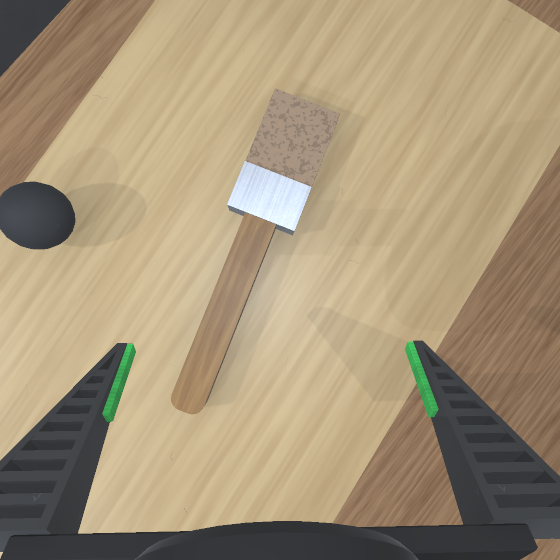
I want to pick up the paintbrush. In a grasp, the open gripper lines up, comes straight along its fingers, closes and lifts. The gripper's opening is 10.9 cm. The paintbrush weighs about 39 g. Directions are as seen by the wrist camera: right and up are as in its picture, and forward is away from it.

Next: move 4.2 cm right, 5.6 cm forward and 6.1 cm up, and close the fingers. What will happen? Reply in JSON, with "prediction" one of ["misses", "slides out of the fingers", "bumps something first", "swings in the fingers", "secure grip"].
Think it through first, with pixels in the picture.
Open fingertips: (252, 217) and (447, 217)
Their height above the table: 0.8 cm
Way in: a finger hits the paintbrush at (247, 229).
Answer: {"prediction": "bumps something first"}
